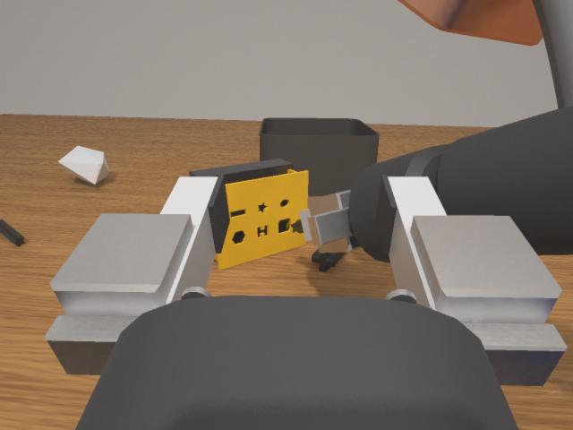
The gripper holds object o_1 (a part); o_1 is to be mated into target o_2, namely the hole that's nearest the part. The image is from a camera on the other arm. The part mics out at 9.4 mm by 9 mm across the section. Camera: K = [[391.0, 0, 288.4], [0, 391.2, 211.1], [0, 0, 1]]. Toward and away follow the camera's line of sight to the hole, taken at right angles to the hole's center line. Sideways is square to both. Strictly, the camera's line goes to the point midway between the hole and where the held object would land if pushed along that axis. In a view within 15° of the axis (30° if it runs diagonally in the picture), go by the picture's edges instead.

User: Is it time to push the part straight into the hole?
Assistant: Not yet. Swing the part's back end 18.6 deg down in the image and 23.3 deg away from the camera, pivoting on its tip. Then push it straight in.
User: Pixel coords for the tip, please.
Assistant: (296, 227)
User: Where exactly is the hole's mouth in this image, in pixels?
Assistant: (262, 208)
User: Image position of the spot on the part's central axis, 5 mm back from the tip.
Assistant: (299, 226)
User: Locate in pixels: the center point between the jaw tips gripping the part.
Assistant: (324, 220)
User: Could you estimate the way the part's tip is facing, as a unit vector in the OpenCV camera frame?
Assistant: [-0.41, 0.16, 0.90]
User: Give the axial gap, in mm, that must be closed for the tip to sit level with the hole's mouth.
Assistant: 44.8 mm
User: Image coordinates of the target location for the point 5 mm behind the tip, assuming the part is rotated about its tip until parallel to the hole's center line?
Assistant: (300, 229)
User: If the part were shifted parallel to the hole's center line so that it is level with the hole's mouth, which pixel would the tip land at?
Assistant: (262, 208)
